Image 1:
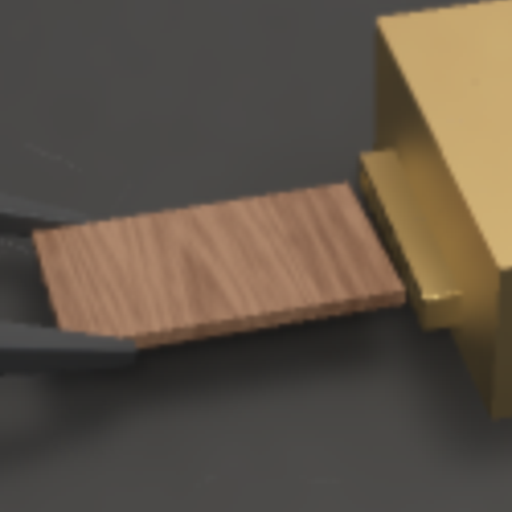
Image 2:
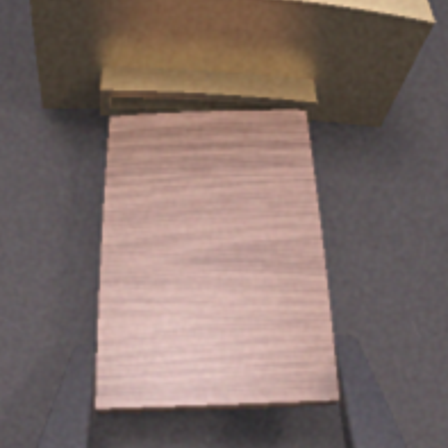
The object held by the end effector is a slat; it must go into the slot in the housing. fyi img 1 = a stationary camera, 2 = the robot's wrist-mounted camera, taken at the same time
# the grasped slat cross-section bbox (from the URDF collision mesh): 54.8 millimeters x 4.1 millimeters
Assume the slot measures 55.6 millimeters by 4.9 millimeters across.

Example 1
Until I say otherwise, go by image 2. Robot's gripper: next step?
Turn the slat 8° clockwise, as seen from its back end. Then guide it straight in.

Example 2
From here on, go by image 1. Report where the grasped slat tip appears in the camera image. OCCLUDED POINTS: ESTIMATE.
(375, 240)

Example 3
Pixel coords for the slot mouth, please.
(390, 239)

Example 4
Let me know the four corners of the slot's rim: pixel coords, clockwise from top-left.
(362, 168), (421, 300), (420, 315), (362, 183)

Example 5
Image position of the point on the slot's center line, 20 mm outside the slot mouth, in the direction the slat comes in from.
(315, 252)

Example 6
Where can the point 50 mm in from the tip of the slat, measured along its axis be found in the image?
(186, 271)

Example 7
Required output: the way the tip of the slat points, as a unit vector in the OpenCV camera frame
[0.97, -0.14, 0.19]

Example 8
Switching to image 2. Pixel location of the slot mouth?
(208, 106)

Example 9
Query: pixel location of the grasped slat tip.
(208, 115)

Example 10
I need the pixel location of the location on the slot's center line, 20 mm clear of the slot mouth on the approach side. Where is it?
(210, 159)

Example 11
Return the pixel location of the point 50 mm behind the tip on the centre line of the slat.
(212, 268)

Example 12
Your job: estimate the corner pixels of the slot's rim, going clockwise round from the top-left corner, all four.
(110, 97), (305, 108), (301, 118), (110, 108)

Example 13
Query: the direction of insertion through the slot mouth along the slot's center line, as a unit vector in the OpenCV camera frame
[-0.04, -0.95, 0.30]

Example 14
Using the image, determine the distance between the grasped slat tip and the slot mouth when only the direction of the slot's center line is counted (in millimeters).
4.0 mm

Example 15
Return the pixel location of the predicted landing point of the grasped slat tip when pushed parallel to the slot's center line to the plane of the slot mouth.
(207, 105)

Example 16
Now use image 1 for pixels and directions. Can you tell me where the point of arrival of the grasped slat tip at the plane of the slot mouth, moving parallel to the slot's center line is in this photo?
(390, 238)

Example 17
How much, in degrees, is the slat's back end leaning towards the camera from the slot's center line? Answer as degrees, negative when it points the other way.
0
